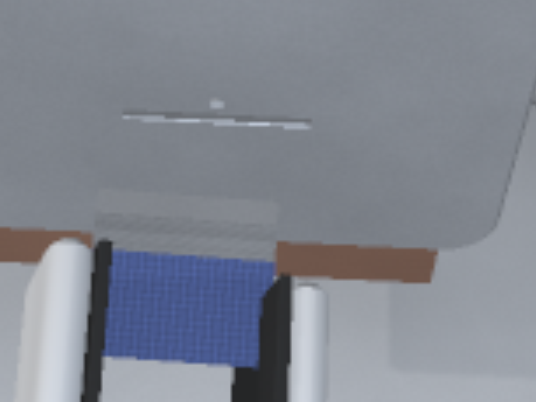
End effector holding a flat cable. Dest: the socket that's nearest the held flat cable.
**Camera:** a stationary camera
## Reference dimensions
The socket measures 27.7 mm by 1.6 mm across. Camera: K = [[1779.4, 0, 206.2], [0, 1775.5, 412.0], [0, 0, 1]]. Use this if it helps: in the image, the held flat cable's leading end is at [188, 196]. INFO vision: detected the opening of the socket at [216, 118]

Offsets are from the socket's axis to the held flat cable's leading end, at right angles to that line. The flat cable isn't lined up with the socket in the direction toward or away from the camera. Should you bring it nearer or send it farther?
Nearer
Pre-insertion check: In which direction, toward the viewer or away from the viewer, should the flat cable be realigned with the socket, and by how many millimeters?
Toward the viewer, 5.1 mm
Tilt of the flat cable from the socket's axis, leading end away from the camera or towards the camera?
Towards
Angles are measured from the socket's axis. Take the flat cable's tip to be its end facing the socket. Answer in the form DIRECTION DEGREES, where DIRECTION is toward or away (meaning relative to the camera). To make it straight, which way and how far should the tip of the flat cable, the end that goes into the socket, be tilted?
away 4
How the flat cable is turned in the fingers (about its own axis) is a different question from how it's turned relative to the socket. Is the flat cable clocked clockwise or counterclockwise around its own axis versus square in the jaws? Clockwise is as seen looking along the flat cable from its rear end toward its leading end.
Counterclockwise
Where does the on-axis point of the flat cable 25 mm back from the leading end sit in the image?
[176, 348]
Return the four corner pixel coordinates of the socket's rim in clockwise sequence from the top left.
[124, 111], [309, 120], [308, 126], [124, 117]
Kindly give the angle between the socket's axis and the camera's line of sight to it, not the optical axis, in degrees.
53 degrees
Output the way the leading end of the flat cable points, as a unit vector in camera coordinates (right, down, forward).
[0.06, -0.92, 0.39]
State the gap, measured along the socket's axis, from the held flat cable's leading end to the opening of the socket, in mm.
10.9 mm
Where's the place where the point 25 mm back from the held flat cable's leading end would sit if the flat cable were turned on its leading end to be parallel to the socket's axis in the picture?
[178, 341]
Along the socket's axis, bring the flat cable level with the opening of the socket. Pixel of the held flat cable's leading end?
[192, 137]
